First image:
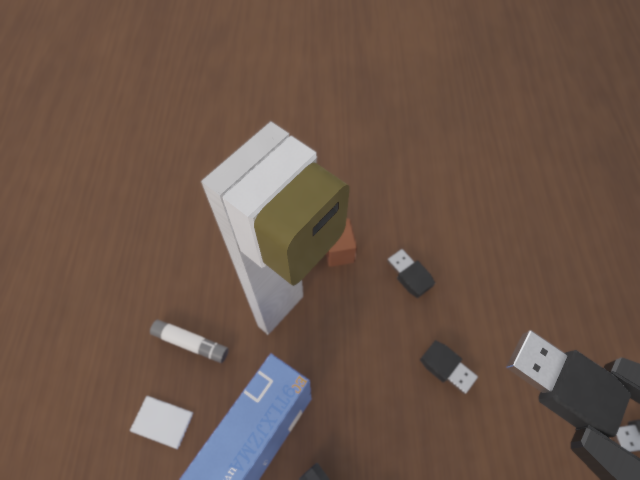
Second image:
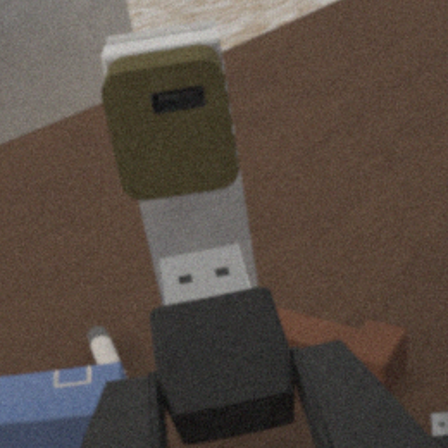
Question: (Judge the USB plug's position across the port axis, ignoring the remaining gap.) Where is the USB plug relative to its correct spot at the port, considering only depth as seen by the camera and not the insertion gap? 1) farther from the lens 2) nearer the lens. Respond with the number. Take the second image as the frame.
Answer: 1
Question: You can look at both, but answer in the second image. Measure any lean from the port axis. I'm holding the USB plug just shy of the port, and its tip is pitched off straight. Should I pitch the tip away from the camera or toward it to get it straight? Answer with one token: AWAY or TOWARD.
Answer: AWAY
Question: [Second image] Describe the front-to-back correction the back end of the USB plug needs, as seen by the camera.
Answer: Leaning toward the camera
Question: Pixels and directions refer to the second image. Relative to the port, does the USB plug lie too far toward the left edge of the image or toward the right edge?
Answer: It lies too far toward the right edge.
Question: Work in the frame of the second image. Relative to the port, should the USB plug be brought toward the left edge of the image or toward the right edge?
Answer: It should be brought toward the left edge.
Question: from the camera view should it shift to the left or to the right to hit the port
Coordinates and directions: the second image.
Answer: to the left
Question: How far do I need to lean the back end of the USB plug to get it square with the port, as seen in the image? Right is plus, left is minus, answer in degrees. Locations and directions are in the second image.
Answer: -6°
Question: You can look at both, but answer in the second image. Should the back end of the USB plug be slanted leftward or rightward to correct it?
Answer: It should be slanted leftward.
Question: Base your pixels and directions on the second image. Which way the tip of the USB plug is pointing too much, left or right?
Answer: It points too much to the left.
